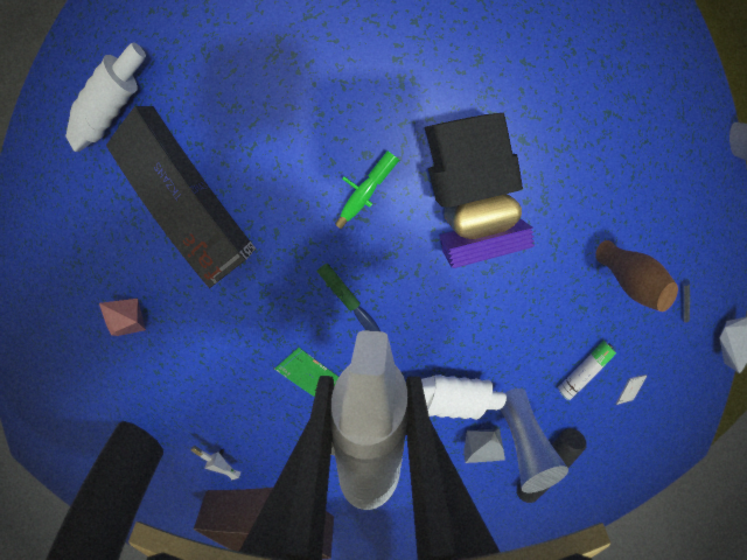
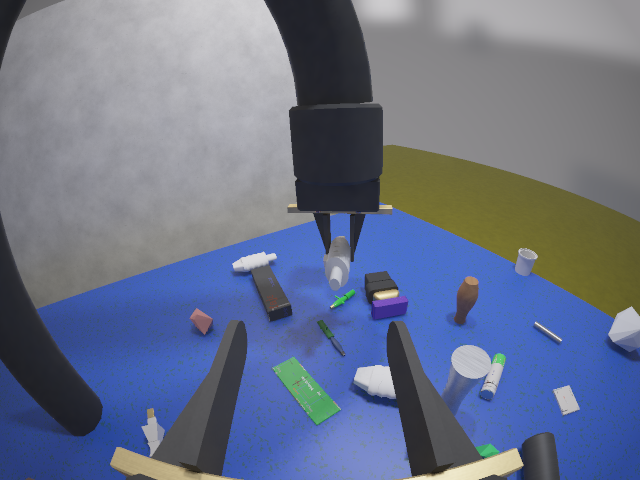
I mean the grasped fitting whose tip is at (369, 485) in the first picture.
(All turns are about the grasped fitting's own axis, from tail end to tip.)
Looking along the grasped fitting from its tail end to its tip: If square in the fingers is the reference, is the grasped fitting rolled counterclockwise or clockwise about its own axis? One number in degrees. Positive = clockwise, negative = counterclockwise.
+5.6
